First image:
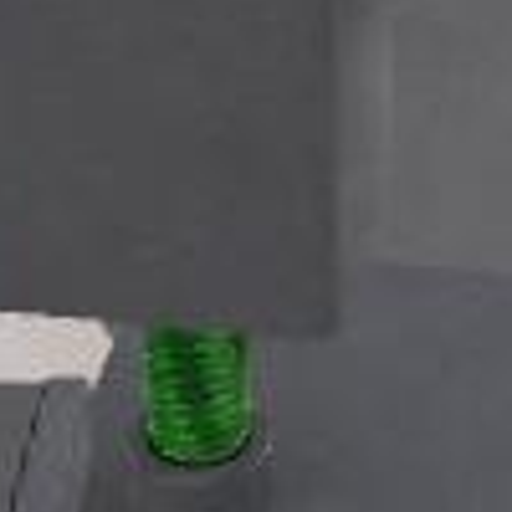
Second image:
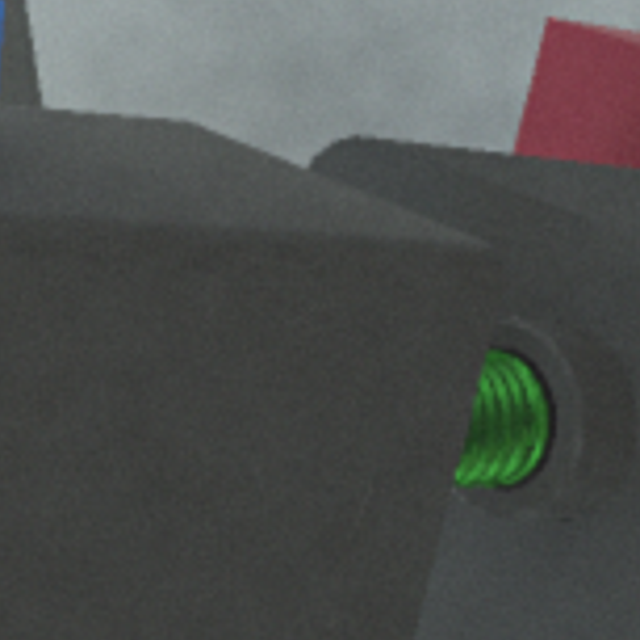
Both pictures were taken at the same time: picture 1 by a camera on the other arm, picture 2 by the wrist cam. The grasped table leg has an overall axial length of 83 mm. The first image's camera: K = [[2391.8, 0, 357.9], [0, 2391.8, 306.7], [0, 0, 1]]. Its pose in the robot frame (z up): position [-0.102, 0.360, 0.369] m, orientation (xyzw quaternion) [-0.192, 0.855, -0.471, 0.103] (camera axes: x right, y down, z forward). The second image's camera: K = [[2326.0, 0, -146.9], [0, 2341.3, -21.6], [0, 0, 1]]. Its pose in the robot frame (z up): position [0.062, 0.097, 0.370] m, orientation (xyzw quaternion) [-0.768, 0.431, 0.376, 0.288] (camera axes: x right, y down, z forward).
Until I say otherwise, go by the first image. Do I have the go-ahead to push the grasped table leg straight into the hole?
Yes. It's lined up and straight, so push it straight in.
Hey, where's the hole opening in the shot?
(198, 436)
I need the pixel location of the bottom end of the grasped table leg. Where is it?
(199, 435)
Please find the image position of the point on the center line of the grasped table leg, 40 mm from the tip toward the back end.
(185, 71)
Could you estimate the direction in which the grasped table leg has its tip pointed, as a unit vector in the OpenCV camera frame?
[0.00, 0.85, 0.53]
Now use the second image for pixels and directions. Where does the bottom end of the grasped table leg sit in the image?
(497, 418)
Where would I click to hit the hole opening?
(499, 417)
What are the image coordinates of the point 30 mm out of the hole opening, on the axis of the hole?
(198, 411)
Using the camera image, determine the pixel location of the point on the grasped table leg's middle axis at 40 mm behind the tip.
(82, 408)
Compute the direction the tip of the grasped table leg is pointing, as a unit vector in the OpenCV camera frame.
[0.82, 0.12, 0.55]
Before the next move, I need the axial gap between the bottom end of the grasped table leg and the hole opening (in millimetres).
0.2 mm
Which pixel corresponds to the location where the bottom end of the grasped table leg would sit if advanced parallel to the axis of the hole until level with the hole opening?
(499, 418)
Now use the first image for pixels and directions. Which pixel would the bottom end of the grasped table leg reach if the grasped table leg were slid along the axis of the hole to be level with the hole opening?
(199, 437)
